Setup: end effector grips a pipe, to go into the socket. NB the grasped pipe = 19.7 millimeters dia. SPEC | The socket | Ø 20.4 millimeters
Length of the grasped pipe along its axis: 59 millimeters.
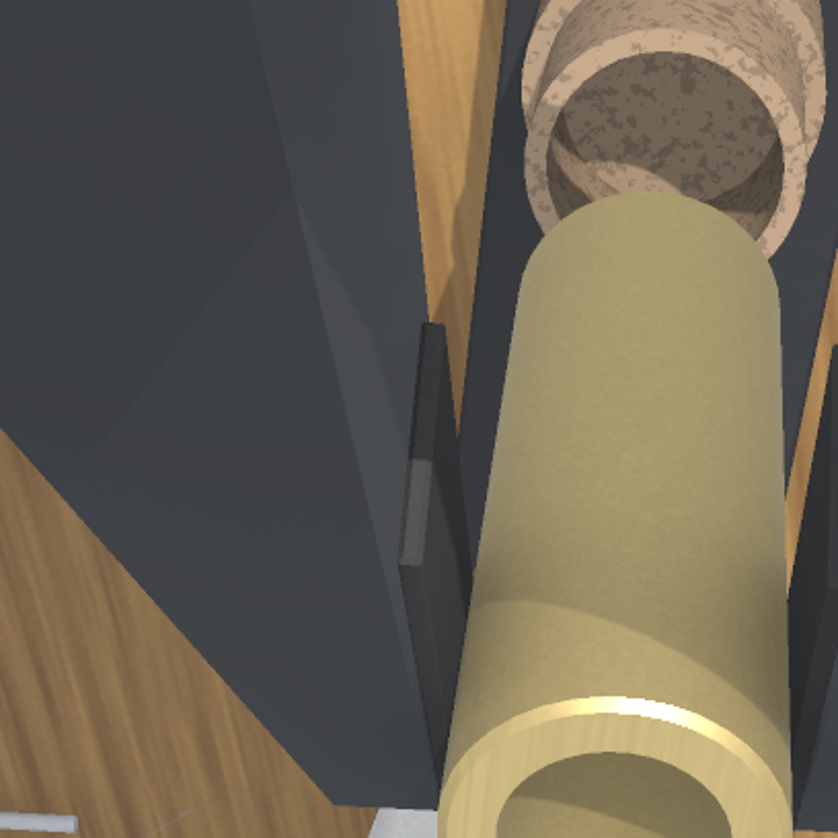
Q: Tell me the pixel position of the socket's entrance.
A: (664, 170)
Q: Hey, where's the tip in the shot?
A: (648, 312)
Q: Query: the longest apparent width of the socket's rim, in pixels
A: 238
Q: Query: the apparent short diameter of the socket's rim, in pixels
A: 228
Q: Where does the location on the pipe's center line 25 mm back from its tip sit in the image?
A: (636, 497)
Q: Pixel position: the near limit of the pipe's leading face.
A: (662, 192)
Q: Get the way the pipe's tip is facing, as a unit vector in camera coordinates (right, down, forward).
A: [0.04, -0.64, 0.77]
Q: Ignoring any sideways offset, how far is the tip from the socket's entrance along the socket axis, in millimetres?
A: 29 mm
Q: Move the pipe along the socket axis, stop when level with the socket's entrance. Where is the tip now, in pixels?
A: (664, 173)
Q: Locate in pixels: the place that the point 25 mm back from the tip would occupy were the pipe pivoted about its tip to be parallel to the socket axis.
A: (631, 467)
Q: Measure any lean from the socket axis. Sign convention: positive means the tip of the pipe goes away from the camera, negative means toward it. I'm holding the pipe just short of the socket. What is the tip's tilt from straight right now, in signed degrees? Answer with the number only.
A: -5
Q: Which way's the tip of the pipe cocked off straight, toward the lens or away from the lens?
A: Toward
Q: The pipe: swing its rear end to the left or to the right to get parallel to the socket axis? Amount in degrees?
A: 1° left
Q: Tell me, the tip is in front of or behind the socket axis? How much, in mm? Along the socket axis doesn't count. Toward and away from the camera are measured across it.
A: 0 mm
